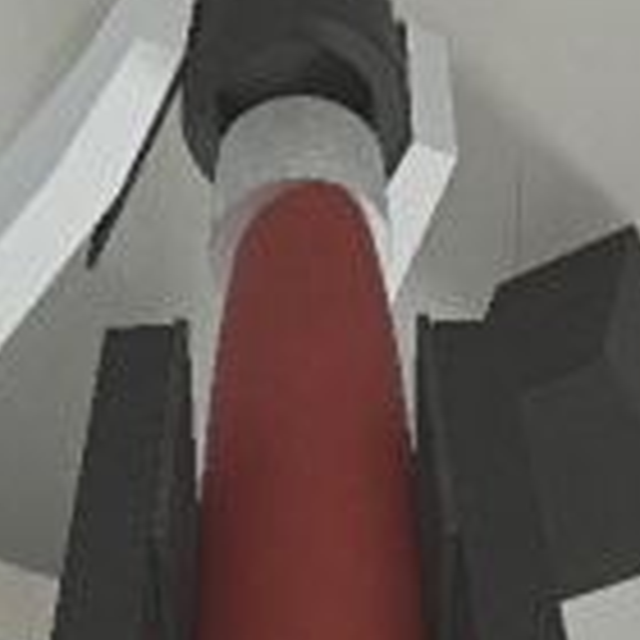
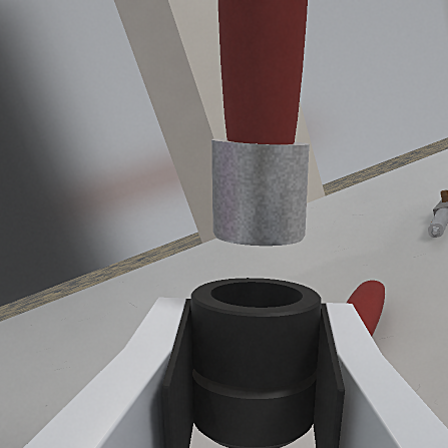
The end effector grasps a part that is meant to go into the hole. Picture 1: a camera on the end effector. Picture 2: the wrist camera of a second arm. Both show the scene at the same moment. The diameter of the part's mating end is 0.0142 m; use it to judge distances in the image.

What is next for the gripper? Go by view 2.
It's lined up and straight, so push it straight in.
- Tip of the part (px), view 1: (299, 167)
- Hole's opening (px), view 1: (295, 117)
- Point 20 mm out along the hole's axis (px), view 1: (299, 236)
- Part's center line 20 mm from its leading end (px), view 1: (301, 304)
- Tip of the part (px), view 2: (259, 236)
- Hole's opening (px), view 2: (256, 293)
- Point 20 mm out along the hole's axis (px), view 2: (259, 162)
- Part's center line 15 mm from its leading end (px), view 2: (260, 132)
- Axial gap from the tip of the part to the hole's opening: 9.1 mm
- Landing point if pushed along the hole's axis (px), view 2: (257, 293)
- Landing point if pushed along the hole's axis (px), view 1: (297, 117)
